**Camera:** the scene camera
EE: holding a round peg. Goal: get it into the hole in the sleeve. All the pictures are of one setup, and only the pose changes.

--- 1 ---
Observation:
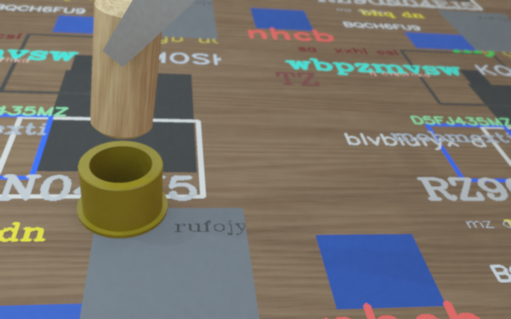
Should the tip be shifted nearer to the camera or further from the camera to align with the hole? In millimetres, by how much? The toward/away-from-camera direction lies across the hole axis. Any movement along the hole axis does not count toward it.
6.6 mm nearer
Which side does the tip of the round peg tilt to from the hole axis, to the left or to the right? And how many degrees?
6° left
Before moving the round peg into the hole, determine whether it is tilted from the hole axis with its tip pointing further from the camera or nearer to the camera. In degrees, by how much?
3° nearer
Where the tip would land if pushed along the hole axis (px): [122, 153]
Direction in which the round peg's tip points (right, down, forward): [-0.18, 0.84, 0.52]

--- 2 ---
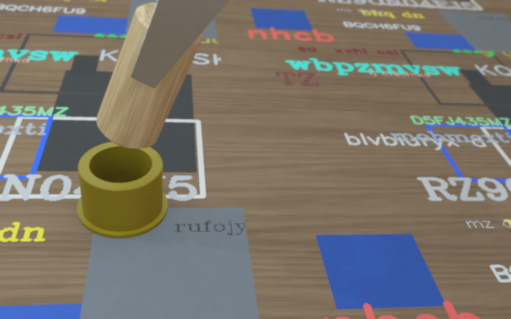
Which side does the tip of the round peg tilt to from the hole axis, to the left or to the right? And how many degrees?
19° left
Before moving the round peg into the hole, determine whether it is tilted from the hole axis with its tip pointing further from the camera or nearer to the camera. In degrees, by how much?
5° further
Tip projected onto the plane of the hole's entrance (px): [127, 163]
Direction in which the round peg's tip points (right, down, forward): [-0.43, 0.73, 0.53]

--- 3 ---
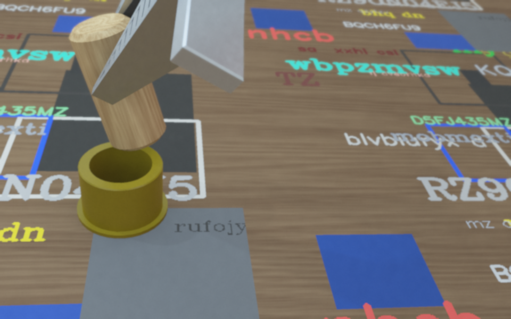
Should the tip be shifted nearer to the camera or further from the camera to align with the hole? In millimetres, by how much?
12.8 mm nearer
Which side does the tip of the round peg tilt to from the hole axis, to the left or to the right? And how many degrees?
16° right
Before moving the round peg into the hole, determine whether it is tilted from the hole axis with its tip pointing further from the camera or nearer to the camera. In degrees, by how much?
6° nearer
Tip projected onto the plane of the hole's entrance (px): [139, 143]
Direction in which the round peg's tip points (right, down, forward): [0.19, 0.82, 0.54]

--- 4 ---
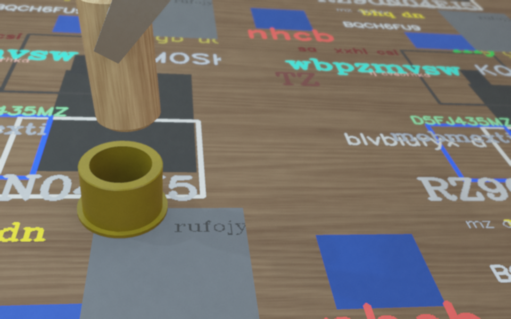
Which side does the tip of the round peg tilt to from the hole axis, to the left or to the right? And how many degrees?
5° right
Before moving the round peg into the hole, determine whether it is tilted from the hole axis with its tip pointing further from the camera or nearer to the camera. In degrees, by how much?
2° nearer
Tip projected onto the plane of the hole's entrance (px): [130, 164]
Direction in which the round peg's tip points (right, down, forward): [-0.02, 0.82, 0.57]

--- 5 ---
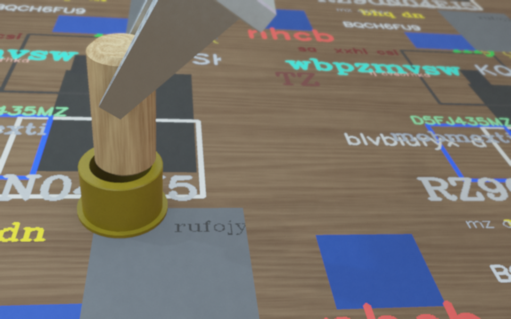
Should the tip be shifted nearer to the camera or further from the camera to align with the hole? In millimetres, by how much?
1.5 mm nearer
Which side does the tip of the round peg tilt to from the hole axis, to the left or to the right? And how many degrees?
0°
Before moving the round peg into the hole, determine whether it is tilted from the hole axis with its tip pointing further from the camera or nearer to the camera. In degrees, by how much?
0°
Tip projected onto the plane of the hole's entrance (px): [125, 161]
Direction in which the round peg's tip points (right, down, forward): [-0.10, 0.81, 0.58]

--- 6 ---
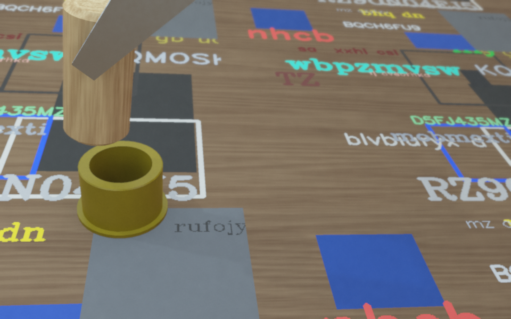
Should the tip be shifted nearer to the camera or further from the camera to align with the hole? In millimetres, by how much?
0.8 mm further
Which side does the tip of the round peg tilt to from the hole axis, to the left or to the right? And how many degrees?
5° left
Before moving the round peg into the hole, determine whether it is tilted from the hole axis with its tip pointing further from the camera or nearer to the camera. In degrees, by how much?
1° nearer
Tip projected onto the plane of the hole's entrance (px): [99, 166]
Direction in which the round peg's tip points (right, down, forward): [-0.18, 0.81, 0.55]

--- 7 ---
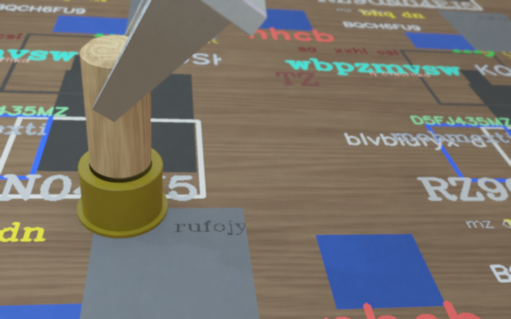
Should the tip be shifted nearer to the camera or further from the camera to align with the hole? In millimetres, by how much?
0.0 mm
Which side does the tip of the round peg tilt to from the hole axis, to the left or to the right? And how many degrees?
0°
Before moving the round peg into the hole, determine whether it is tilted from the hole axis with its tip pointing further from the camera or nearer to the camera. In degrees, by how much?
0°
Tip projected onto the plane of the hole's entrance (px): [121, 163]
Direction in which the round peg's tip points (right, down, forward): [-0.10, 0.81, 0.58]

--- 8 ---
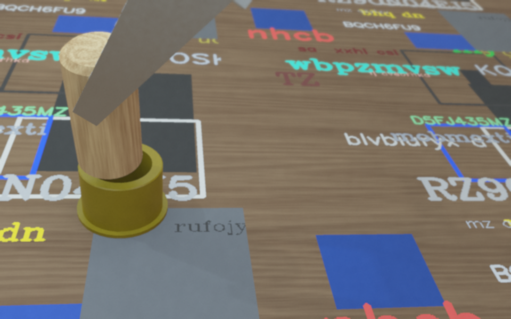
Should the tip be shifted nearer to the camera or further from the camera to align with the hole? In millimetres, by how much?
6.1 mm further
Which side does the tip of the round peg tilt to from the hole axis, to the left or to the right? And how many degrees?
2° right
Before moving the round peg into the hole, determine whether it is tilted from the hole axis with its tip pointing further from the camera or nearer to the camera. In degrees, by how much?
9° further
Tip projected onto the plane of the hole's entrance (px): [111, 174]
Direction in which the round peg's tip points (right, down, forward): [-0.09, 0.71, 0.70]
